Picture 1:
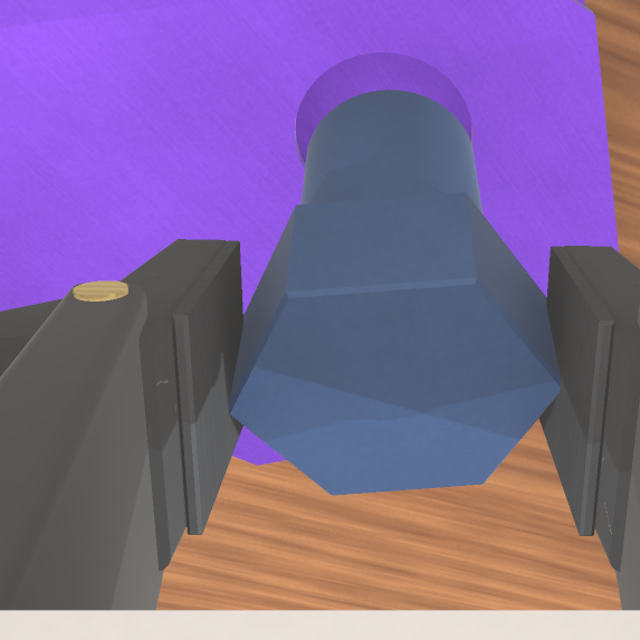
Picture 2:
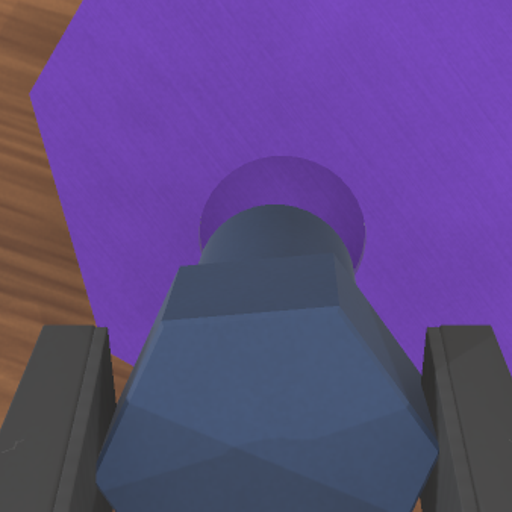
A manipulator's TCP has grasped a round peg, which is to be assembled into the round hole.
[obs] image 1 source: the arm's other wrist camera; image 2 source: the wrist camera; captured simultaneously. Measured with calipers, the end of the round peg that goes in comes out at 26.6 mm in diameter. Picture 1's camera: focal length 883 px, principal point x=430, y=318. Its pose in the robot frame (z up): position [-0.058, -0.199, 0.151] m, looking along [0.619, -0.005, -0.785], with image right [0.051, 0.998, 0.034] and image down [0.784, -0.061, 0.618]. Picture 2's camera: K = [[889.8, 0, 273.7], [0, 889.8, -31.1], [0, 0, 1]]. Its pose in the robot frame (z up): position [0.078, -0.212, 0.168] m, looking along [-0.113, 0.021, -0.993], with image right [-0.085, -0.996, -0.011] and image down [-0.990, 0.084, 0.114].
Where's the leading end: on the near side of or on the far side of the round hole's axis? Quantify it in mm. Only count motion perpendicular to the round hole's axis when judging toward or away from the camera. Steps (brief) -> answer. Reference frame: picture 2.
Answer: Picture 2: leading end at x=275, y=282, round hole at x=282, y=236
Picture 1: leading end at x=390, y=166, round hole at x=384, y=138
Let g be the gap along the axis, d the offset away from picture 2's camera, and s the offset to the right in picture 2
s ≈ -1.1 mm
In picture 2 it looks 7.3 mm out along the axis: 0.39 g + 0.92 d + 0.01 s = 7.3
In picture 1 it looks 4.3 mm out along the axis: 0.45 g - 0.89 d = 4.3
Solving: g = 13.7 mm, d = 2.1 mm
So: far side, 2.1 mm
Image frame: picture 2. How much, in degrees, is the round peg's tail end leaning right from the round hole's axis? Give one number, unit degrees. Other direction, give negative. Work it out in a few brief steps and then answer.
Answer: Leading end at x=275, y=282
50 mm back along its center line: x=265, y=462
If it were straight, that would be at x=271, y=488
The difference has a component of 6.2 px left
At about 8.94 px/mm, that's 6.2 / 8.94 = 0.7 mm
Its tail end leans asin(0.7 / 50) = 1° that way, so its leading end points right
So: -1
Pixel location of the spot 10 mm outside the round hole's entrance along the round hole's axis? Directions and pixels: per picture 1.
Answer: x=383, y=167
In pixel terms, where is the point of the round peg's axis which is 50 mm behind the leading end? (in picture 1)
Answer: x=395, y=398
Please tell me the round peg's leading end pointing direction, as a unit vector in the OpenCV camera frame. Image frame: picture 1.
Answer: [-0.05, -0.66, 0.75]
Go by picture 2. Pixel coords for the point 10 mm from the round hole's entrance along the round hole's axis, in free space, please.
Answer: x=282, y=260
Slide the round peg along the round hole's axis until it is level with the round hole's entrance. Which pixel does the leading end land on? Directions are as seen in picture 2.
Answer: x=276, y=247
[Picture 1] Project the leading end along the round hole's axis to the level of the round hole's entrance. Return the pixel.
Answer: x=390, y=128
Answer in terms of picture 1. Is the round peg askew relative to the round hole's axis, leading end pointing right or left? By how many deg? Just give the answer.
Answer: left, 1°
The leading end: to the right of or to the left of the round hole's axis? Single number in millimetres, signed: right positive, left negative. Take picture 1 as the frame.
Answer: +1.1
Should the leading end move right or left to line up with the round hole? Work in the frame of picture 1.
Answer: left
